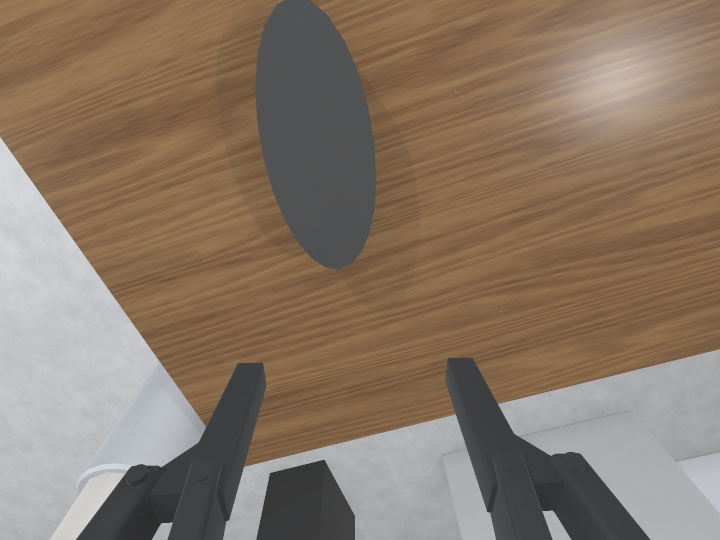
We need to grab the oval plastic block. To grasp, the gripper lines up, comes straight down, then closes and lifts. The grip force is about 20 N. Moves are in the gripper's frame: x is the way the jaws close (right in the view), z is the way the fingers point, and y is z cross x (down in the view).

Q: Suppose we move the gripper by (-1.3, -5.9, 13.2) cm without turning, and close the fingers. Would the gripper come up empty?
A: Yes
